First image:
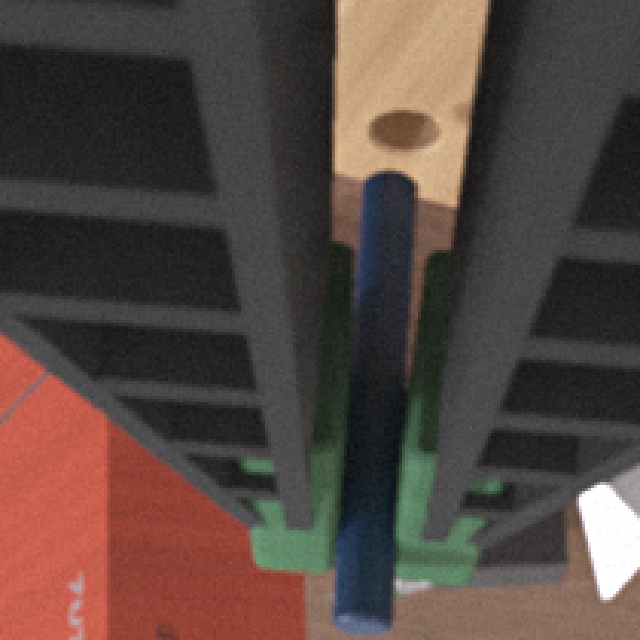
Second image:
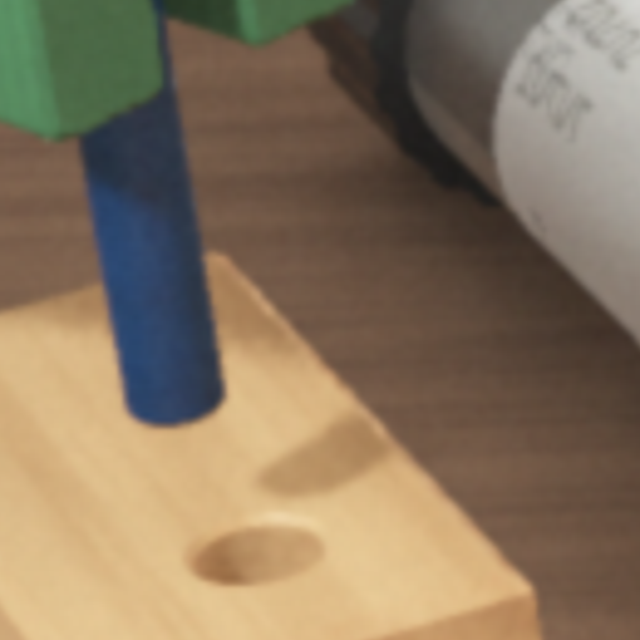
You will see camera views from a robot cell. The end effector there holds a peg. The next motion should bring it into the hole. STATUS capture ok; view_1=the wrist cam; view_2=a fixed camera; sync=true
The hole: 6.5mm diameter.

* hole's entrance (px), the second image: (257, 549)

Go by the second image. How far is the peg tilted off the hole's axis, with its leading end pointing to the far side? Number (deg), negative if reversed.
-2.1

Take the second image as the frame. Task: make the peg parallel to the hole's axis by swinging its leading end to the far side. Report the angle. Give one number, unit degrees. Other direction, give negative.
2.1

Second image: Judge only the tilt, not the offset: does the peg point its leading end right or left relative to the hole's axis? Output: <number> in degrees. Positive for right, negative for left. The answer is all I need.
0.0

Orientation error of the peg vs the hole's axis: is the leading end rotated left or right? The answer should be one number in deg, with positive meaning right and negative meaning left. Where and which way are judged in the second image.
0.0
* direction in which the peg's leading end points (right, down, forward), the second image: [0.13, 0.84, 0.52]
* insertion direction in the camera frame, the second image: [0.12, 0.82, 0.56]
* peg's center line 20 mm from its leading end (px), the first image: (377, 388)
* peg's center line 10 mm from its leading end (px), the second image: (145, 218)
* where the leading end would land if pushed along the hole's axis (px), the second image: (200, 539)
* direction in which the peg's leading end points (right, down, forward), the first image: [0.06, -0.96, 0.27]
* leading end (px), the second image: (177, 409)

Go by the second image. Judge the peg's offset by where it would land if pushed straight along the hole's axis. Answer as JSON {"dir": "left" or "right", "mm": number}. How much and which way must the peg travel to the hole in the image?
{"dir": "right", "mm": 2.7}

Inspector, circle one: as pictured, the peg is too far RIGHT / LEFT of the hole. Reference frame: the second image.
Left
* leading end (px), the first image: (390, 183)
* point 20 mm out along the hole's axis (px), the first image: (389, 332)
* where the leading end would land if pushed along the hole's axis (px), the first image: (396, 112)

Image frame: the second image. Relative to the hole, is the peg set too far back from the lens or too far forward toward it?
Too far back from the lens, 2.0 mm.

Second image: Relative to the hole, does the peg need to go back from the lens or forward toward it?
Forward toward the lens, 2.0 mm.
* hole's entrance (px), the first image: (406, 134)
